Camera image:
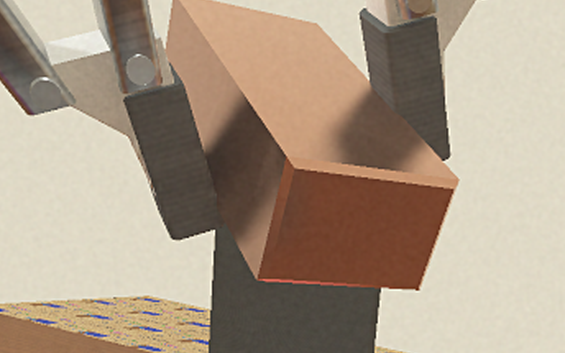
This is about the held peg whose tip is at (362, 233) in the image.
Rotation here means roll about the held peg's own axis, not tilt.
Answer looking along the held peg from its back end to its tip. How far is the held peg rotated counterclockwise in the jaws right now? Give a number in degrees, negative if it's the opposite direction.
25

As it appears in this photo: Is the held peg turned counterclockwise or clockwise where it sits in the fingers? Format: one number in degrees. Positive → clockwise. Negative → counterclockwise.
25

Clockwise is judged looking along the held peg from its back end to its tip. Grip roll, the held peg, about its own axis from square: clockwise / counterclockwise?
Counterclockwise
